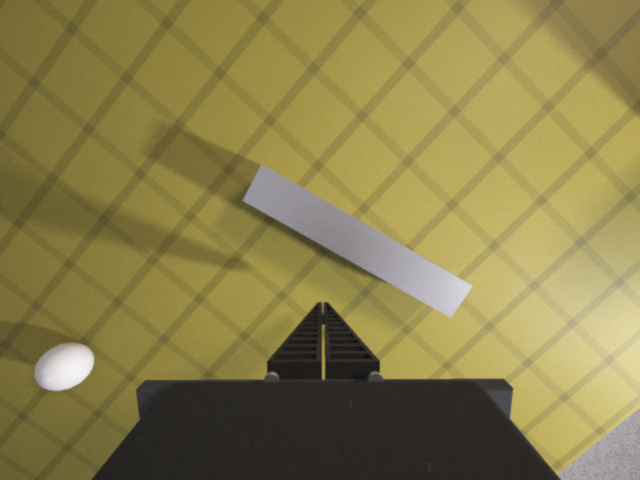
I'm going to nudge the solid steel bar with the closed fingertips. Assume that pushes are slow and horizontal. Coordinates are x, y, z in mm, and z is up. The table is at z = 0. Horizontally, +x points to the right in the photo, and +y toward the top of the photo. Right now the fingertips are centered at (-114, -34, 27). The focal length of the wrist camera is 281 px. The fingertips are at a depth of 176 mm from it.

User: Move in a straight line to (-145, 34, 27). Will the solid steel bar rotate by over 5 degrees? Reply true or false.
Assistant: true
